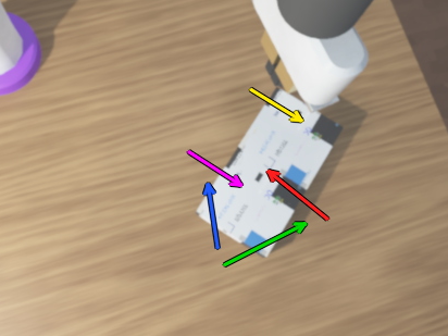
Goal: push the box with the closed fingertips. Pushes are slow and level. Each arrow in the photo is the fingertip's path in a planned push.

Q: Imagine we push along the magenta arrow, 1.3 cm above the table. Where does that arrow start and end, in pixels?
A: From (189, 152) to (240, 184)

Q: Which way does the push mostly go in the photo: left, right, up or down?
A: right

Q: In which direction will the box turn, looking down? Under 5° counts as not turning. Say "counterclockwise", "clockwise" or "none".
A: counterclockwise
